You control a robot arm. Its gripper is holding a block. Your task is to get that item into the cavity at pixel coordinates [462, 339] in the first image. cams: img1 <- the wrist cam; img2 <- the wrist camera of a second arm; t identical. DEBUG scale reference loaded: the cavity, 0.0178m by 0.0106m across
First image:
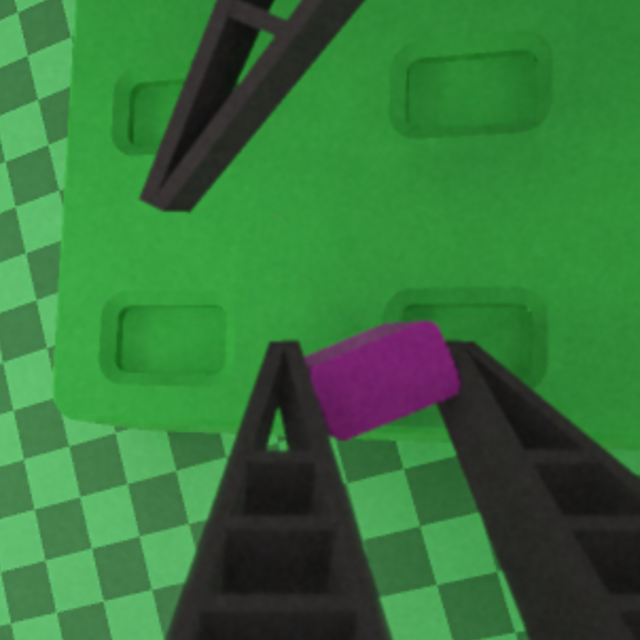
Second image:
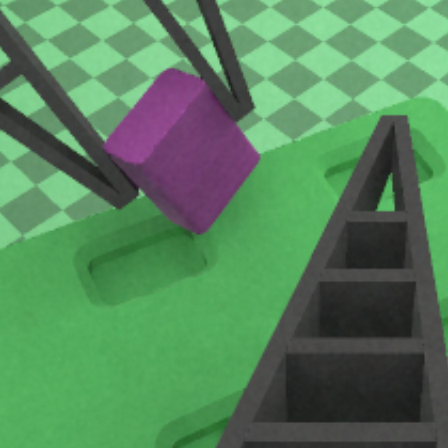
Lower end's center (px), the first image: (349,375)
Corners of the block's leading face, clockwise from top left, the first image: (279,366), (393,319), (420,385), (306,432)
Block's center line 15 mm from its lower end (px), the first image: (375,379)
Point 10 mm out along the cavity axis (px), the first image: (455,330)
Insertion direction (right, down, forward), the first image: [0.38, 0.11, 0.92]
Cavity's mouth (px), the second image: (146,256)
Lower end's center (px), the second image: (214,187)
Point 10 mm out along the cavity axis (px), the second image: (138,216)
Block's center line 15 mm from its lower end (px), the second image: (170,134)
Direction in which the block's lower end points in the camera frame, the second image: [0.38, 0.59, 0.71]
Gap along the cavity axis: 3.7 mm
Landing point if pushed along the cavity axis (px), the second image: (215,201)
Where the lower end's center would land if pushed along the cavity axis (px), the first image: (354,378)
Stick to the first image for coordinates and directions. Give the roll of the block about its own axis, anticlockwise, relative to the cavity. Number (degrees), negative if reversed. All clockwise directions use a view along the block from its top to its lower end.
24
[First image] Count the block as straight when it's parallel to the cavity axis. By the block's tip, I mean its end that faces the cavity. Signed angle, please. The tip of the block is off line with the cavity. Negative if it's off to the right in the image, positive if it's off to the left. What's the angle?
22°
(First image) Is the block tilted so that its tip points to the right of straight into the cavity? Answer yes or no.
no
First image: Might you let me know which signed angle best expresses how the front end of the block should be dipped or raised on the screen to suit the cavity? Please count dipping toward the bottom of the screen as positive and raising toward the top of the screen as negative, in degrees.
+8°
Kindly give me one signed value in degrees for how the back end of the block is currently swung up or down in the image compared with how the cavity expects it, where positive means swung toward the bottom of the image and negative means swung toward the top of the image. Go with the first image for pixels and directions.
+8°
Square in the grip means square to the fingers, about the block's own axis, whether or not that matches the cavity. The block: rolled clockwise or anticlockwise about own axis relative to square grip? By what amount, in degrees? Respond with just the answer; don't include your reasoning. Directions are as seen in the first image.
23° anticlockwise
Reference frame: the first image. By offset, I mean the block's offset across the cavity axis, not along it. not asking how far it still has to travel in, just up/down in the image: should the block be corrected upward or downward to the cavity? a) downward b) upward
b
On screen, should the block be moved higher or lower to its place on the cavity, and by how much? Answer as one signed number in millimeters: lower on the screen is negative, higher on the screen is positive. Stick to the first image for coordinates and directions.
+4.7 mm
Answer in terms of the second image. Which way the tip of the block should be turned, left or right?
It should be turned to the left.
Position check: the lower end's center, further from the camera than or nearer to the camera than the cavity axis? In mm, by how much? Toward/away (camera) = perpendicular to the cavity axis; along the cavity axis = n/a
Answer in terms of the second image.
9.4 mm further
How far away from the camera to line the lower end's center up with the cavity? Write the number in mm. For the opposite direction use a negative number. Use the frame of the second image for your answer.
-9.4
